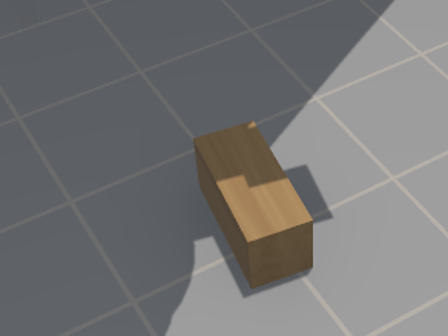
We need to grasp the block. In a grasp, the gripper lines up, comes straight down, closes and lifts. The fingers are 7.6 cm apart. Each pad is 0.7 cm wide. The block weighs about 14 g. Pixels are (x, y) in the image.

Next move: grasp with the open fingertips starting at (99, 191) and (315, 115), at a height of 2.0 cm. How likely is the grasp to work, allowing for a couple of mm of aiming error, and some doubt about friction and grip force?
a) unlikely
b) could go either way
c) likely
c
